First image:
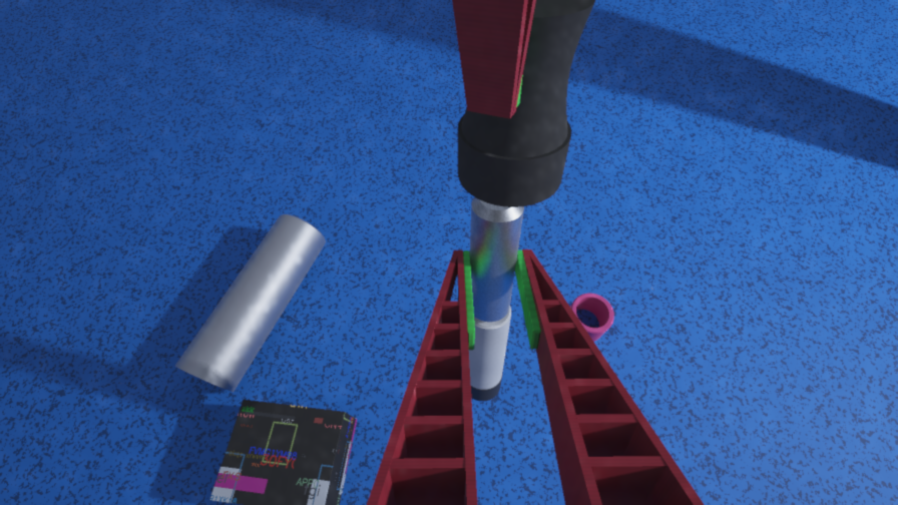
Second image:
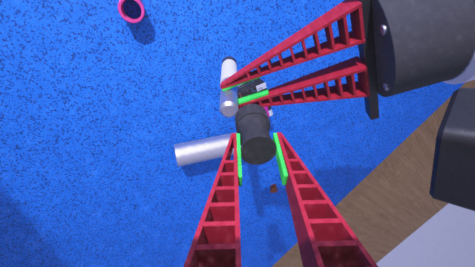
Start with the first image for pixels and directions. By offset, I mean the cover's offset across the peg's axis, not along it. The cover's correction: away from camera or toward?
Away from the camera.

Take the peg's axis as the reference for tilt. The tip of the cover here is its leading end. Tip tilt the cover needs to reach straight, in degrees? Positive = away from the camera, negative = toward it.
-3°

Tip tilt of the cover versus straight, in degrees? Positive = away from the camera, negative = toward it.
+3°

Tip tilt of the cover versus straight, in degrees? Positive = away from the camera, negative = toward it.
+3°

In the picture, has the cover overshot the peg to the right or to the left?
It has overshot to the right.

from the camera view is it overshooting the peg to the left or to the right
to the right

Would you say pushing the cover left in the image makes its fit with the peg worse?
No
